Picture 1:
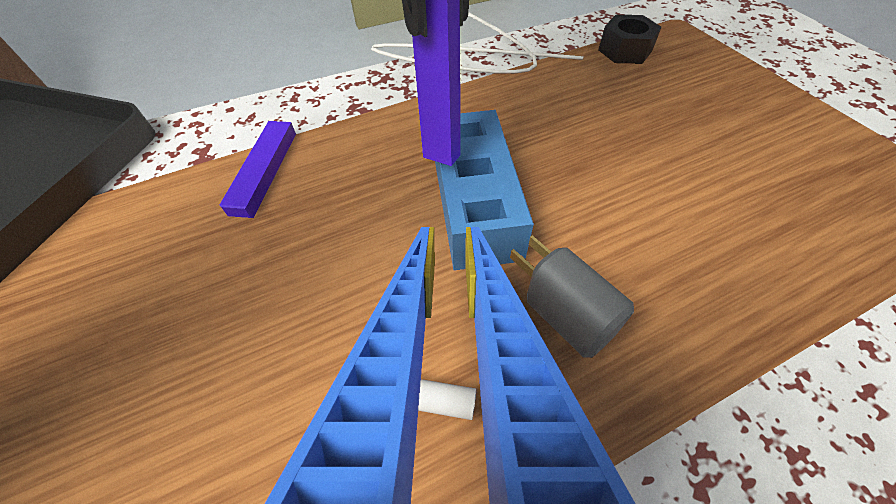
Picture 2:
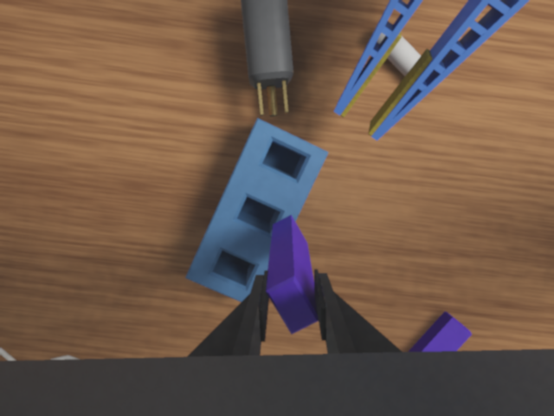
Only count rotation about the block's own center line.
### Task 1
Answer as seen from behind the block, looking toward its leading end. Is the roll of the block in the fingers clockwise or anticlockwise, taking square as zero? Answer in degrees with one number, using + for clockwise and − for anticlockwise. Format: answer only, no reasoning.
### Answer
-27
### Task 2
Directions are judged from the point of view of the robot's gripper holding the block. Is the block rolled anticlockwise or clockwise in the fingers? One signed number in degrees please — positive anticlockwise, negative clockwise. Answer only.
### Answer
27
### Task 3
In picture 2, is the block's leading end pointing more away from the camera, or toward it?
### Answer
Away
